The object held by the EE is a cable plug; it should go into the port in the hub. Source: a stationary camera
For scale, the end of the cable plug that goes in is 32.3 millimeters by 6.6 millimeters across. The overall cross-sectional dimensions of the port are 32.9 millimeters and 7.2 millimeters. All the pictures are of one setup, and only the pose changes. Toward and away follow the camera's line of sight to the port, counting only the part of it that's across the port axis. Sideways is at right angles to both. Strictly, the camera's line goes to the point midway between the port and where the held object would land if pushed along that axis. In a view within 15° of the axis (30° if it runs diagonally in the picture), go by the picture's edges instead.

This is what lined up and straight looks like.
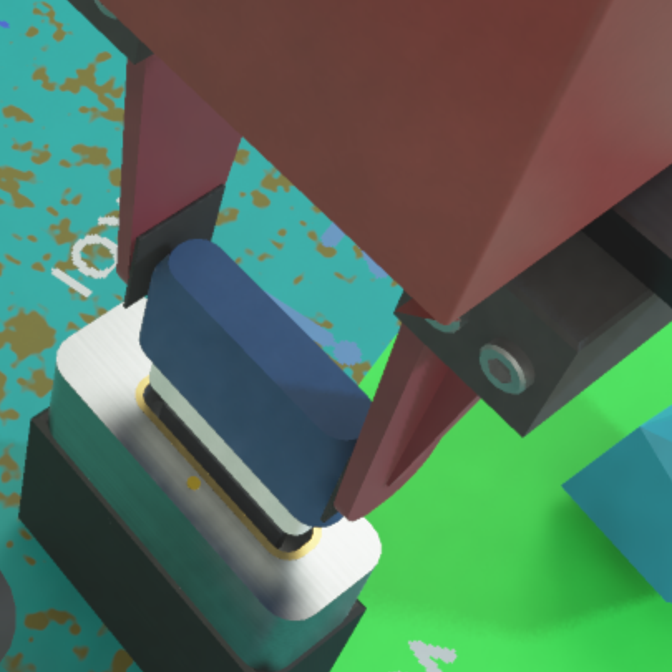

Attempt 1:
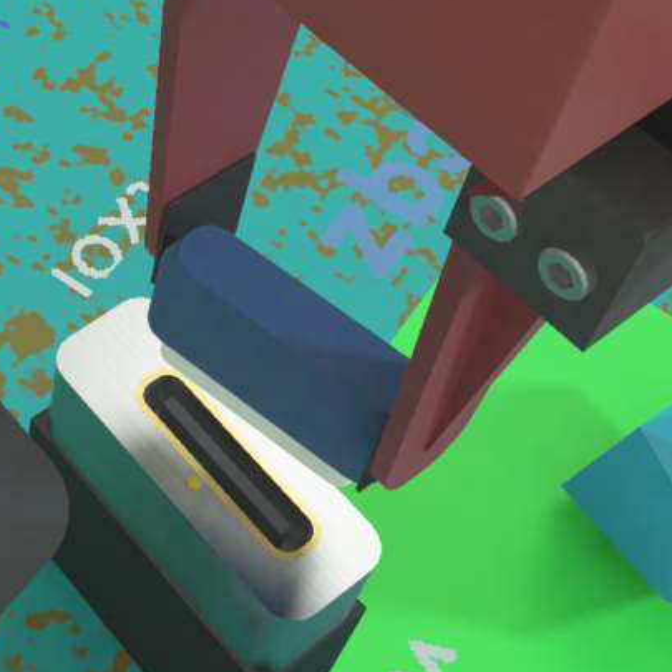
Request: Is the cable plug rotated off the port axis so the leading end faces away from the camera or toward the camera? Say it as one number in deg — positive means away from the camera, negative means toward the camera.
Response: 7
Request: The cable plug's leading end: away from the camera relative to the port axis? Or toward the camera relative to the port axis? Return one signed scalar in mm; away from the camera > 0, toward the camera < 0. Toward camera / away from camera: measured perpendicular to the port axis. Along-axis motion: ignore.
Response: 3
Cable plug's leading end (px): [258, 405]

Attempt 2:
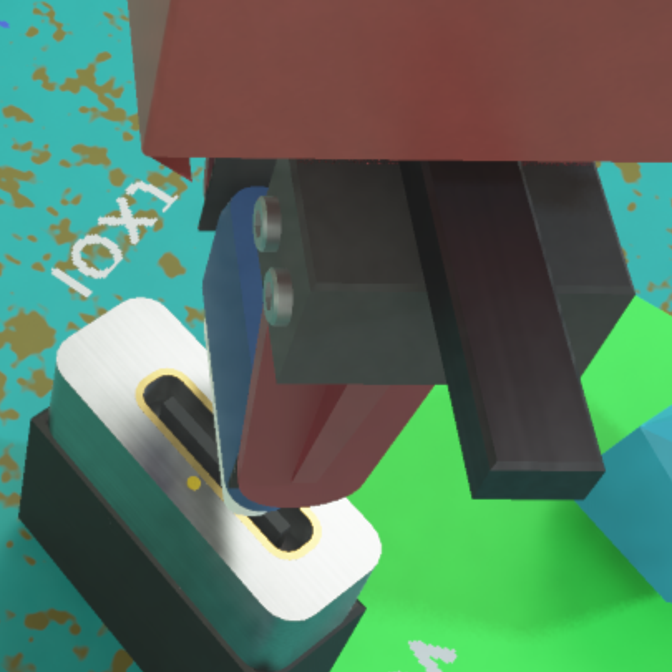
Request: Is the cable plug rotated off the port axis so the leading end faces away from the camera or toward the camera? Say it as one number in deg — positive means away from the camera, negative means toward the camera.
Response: 0
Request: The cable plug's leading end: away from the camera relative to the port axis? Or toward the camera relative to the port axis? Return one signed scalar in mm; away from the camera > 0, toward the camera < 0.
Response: 2
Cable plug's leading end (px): [236, 411]

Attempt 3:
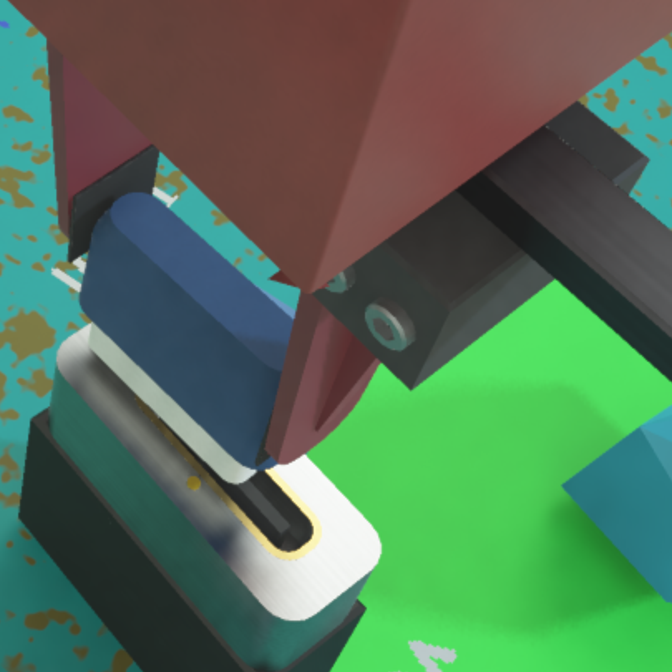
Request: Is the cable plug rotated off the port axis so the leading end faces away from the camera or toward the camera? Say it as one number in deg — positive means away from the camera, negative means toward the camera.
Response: -5
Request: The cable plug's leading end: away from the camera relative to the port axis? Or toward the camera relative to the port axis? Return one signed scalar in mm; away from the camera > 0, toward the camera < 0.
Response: 5
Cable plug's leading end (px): [170, 401]

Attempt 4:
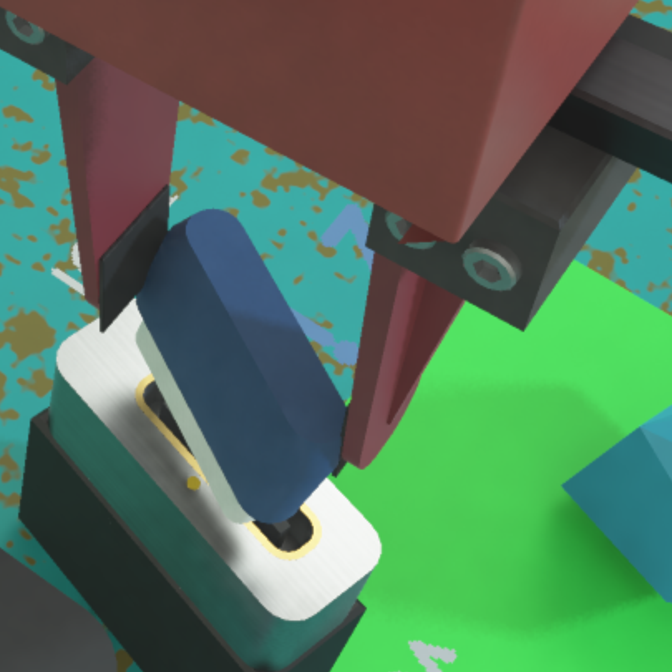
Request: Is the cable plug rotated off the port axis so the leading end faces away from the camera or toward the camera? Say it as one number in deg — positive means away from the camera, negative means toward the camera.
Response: 0
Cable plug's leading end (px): [198, 420]

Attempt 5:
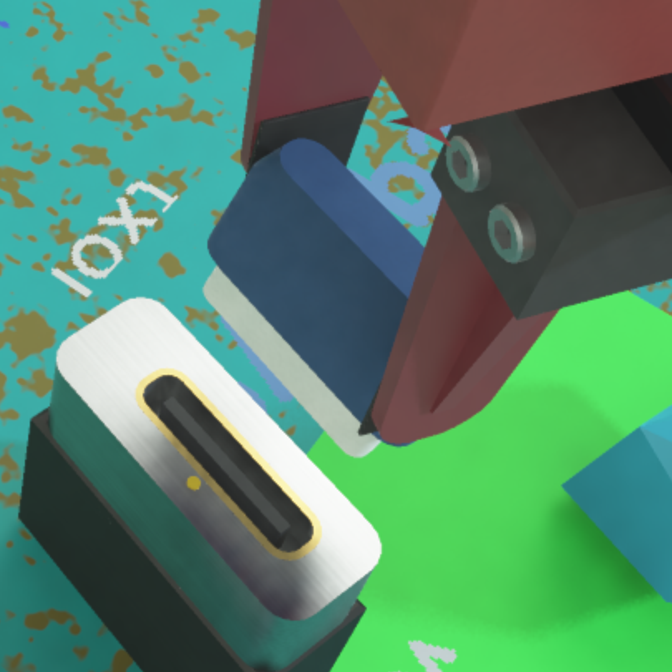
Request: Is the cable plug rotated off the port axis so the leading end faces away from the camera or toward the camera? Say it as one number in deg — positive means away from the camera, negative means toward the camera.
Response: -7
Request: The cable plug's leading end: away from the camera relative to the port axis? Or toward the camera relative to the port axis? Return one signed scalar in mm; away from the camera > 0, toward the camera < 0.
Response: 8
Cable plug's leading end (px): [287, 363]

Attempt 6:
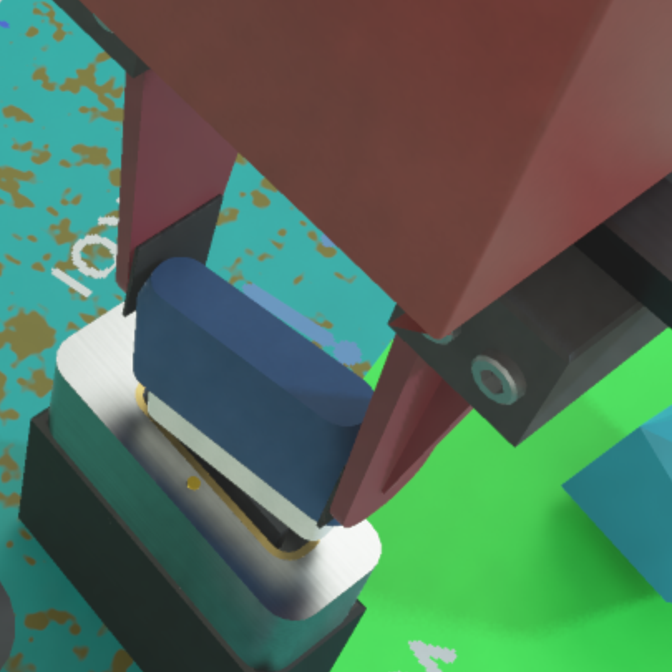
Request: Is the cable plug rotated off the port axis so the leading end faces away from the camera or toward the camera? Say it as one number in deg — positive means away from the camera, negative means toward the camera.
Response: -3
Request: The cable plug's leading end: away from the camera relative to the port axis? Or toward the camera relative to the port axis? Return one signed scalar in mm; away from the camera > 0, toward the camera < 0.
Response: -1
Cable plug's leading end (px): [239, 462]

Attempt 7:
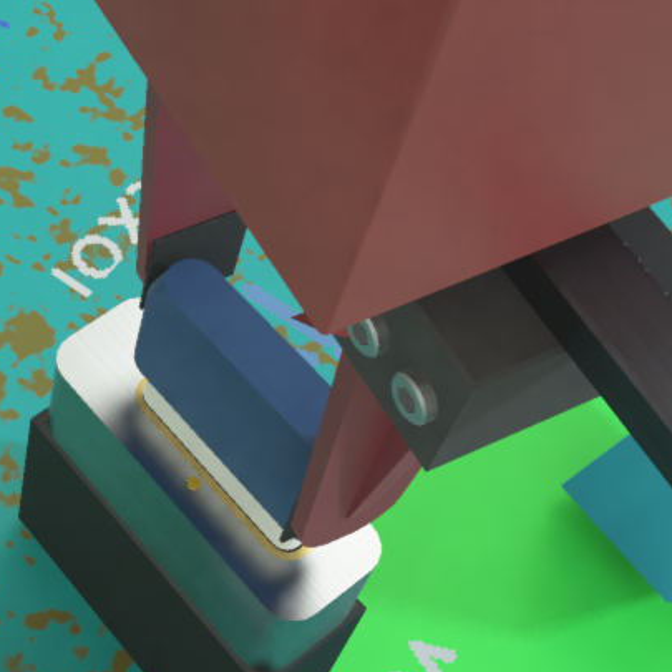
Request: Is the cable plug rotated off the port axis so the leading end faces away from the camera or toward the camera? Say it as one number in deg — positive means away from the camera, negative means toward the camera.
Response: 0
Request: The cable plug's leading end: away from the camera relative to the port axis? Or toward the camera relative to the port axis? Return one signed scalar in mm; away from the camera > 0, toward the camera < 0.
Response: 0
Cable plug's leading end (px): [224, 460]
